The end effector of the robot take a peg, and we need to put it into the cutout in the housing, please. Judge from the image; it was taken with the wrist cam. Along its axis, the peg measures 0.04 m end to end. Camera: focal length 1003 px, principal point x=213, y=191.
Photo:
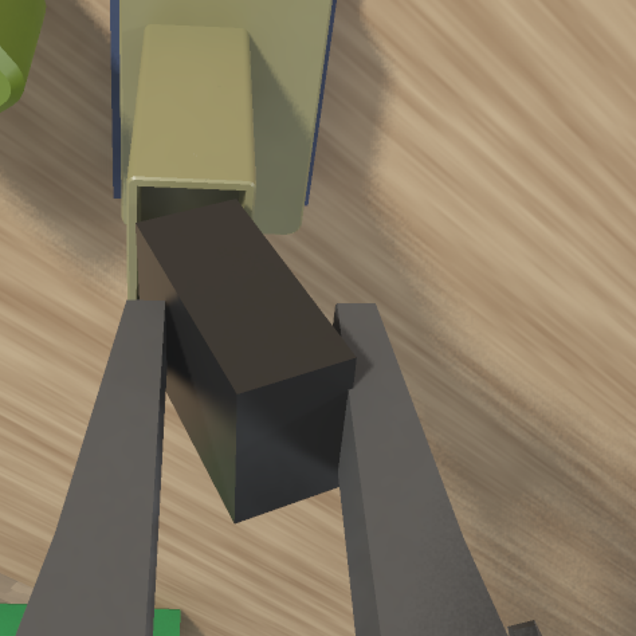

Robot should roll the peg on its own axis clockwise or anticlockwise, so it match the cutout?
clockwise
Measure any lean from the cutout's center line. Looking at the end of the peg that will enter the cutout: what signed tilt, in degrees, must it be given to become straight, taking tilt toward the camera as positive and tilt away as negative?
5.0°
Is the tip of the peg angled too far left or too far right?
Too far left
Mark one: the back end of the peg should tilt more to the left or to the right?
left
